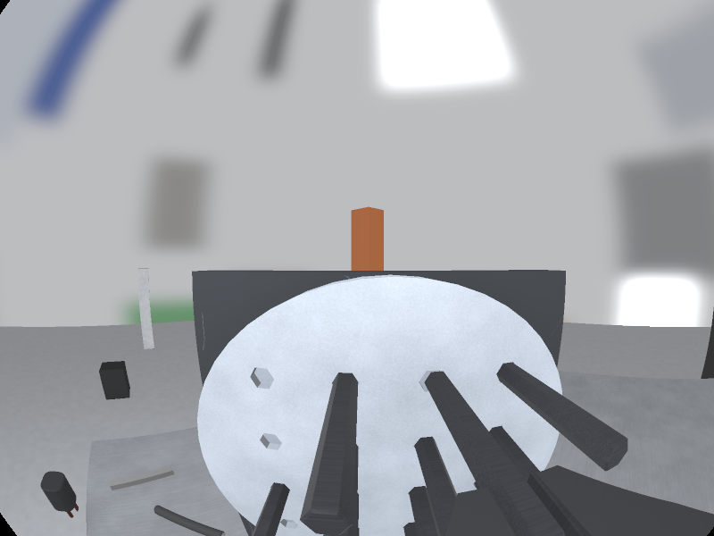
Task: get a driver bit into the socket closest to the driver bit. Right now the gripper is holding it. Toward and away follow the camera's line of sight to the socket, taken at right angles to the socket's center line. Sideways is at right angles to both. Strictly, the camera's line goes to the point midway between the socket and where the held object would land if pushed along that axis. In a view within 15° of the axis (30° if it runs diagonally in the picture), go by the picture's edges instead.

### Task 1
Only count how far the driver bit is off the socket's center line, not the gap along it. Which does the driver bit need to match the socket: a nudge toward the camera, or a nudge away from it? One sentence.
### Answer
It needs a nudge away from the camera.
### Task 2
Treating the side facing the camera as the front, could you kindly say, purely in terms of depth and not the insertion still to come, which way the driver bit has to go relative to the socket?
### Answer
Toward the back
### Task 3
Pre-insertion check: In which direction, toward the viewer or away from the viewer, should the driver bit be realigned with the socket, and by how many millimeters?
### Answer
Away from the viewer, 0.7 mm
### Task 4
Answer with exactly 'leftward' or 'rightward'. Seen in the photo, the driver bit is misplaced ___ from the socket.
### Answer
rightward
